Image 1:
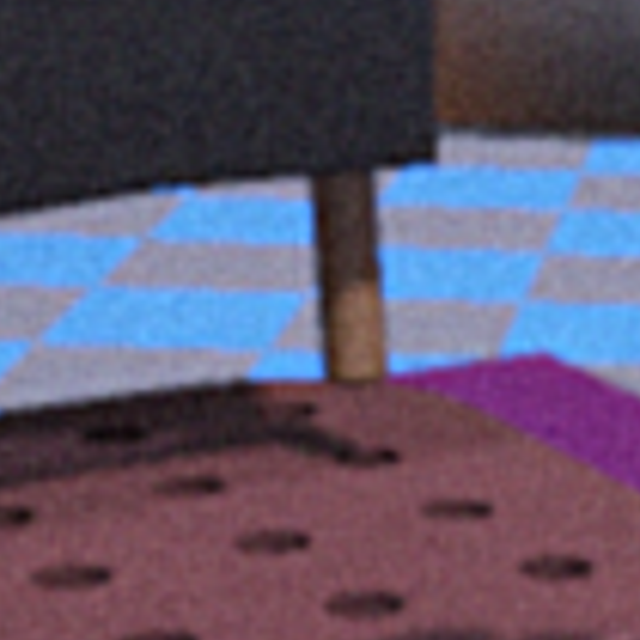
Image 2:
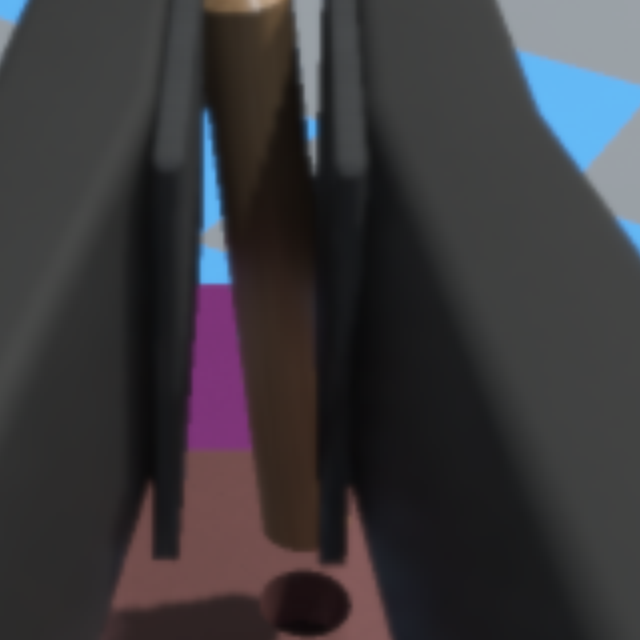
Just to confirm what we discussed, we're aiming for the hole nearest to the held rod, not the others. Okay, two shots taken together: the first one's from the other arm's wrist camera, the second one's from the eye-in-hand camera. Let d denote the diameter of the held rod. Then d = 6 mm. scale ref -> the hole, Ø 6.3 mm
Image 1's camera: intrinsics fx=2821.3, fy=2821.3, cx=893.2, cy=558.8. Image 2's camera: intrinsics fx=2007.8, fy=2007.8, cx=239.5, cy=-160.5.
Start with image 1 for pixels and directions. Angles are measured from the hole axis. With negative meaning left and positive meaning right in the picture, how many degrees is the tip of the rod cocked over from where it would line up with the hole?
2.6°

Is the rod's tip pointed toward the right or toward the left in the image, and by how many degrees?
Toward the right, 2.6°

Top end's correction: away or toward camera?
toward

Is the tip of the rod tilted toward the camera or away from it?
toward

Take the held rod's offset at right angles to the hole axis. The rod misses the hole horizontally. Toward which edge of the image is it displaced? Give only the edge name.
left

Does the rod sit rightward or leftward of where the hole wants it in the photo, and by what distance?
Leftward, 1 mm

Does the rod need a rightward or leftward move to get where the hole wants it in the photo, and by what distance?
Rightward, 1 mm
